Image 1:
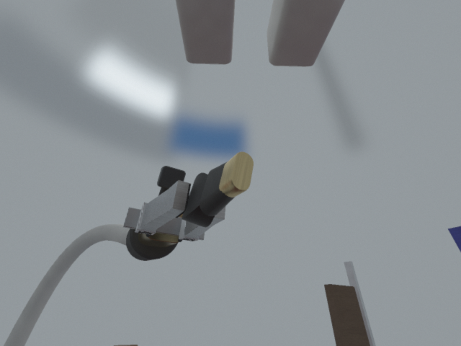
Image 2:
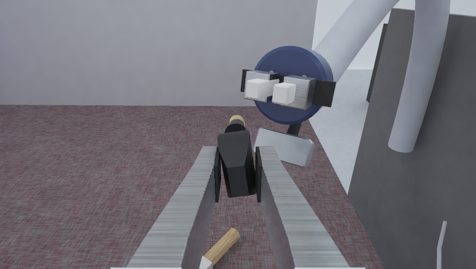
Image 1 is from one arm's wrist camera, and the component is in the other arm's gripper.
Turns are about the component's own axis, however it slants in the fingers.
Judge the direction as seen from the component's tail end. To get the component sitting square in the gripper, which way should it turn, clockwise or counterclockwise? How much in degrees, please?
Clockwise, 8°
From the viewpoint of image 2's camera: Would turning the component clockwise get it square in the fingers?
Yes
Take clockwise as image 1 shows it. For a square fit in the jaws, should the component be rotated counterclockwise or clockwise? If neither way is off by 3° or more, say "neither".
Counterclockwise
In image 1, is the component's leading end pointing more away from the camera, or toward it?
Toward
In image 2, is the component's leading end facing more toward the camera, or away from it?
Away
